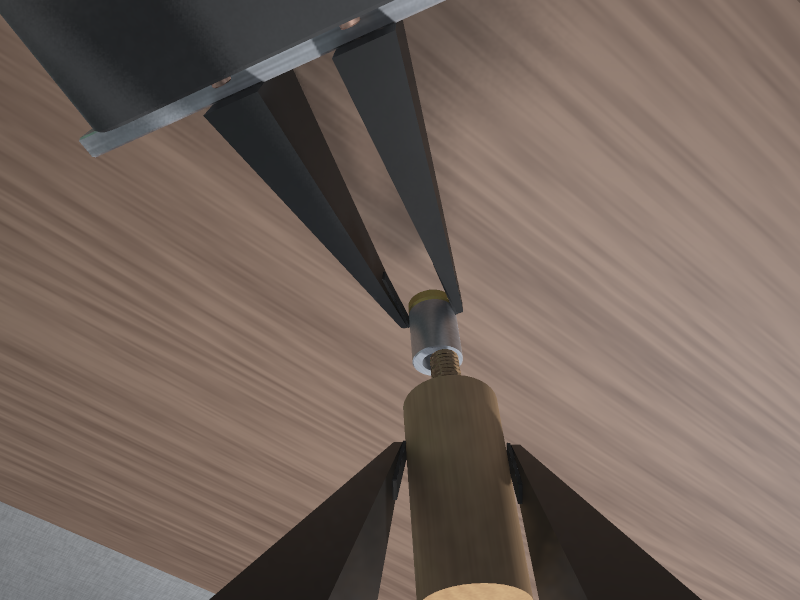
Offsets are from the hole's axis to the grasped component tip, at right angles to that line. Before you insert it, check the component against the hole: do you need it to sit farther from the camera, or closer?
Farther

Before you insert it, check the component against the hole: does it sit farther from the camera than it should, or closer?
Closer

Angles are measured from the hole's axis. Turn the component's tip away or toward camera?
toward

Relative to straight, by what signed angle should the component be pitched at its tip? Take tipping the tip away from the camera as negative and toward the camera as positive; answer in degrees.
+9°

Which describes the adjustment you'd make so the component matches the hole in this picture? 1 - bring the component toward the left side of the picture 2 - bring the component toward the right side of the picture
1
